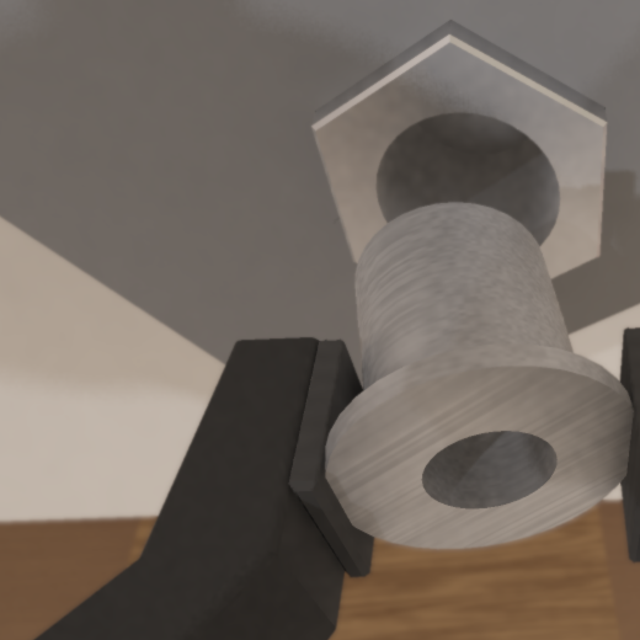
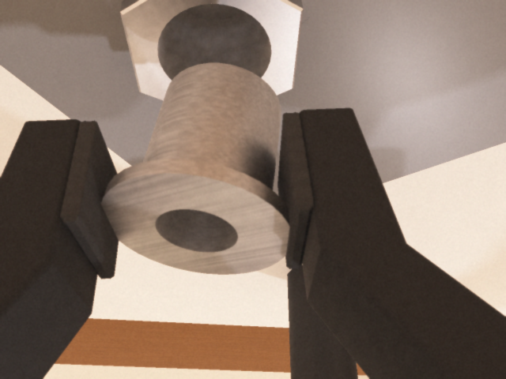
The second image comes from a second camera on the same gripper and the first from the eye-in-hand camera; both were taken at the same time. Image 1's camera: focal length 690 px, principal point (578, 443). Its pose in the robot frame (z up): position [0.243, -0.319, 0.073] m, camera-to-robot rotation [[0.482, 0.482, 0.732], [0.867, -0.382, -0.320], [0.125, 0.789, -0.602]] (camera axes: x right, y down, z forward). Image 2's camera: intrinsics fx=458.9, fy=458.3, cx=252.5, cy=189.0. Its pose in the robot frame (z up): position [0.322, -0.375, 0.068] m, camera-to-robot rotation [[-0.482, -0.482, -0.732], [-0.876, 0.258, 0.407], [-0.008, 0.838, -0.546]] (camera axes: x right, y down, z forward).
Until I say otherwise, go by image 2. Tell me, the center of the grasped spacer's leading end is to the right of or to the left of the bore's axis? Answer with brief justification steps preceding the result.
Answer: Leading end at (223, 109), bore at (215, 55)
Gap along the axis ≈ 13.1 mm
Pushed straight in, it lands at (221, 55)
Its miss has a component of 6.7 px right
Scale that way ≈ 5.89 px/mm
Offset = 6.7 / 5.89 = 1.1 mm
Answer: Right
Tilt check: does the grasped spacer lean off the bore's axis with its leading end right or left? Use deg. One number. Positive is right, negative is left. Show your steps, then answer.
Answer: Leading end at (223, 109)
20 mm back along its center line: (199, 219)
If it were straight, that would be at (226, 220)
The difference has a component of 27.4 px left
At about 7.79 px/mm, that's 27.4 / 7.79 = 3.5 mm
Its back end leans asin(3.5 / 20) = 10° that way, so its leading end points right
Answer: 10
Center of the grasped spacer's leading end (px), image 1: (453, 284)
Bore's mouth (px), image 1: (469, 200)
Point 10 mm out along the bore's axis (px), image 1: (466, 262)
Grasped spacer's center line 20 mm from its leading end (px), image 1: (487, 452)
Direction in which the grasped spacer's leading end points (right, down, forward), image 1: [-0.23, -0.80, 0.56]
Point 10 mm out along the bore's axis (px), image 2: (215, 96)
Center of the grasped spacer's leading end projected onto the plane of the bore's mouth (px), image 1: (459, 200)
